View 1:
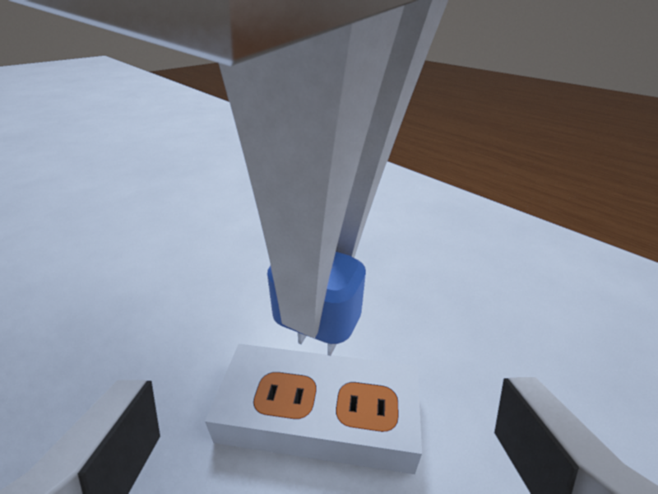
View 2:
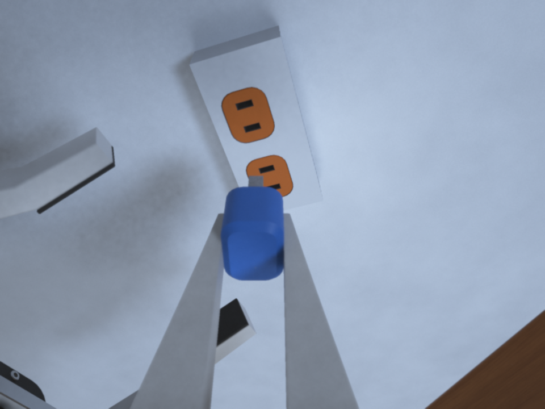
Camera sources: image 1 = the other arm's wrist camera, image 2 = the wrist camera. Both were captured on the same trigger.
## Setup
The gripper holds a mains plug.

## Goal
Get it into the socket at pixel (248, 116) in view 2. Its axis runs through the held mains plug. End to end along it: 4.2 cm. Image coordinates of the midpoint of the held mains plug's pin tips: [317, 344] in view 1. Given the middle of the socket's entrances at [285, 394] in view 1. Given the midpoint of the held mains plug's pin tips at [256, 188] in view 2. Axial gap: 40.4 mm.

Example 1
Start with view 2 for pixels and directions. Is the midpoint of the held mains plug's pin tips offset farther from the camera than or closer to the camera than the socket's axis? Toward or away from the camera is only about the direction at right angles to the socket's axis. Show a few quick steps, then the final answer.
View 2: tip at [256, 188], socket at [248, 116]
View 1: tip at [317, 344], socket at [285, 394]
Let g be the gap along the axis, d the offset away from view 2's camera, and s the offset to the right in view 2
s ≈ 4.2 mm
In view 2 it looks 31.0 mm out along the axis: 0.42 g + 0.91 d - 0.02 s = 31.0
In view 1 it looks 16.1 mm out along the axis: 0.53 g - 0.52 d + 0.66 s = 16.1
Solving: g = 40.4 mm, d = 15.5 mm
So: farther

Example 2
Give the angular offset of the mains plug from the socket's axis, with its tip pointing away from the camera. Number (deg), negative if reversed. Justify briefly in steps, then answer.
If it were straight, the mains plug would be seen about 35° from end-on
It's seen about 36° from end-on
Its rear end leans 36 - 35 = 1° farther from the camera, so its tip points closer to the camera
So: -1

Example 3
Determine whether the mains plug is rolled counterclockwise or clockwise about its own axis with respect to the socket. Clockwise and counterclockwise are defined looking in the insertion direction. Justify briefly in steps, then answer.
Across its tip, its midline runs from [249, 188] to [263, 188]
Matched to the socket, that would run from [249, 190] to [263, 187]
So it's rolled about 16° clockwise
So: clockwise
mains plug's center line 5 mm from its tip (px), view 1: [317, 336]
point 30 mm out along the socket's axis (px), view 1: [280, 354]
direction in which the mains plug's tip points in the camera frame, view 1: [-0.02, 0.77, 0.64]
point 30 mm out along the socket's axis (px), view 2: [247, 145]
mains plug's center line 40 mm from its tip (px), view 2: [253, 253]
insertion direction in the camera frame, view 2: [-0.04, -0.60, 0.80]
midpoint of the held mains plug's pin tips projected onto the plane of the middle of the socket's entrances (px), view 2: [256, 144]
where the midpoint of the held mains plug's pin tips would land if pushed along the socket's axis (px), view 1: [318, 400]

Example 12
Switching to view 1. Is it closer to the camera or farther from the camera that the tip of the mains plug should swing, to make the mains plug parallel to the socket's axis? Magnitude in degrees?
closer, 3 deg

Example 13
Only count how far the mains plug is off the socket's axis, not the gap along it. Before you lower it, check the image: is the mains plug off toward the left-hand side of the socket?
No

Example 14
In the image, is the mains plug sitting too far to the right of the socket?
Yes

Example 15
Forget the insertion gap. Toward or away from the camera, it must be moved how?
Away from the camera

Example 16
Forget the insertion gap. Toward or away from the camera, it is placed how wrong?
Too much toward the camera
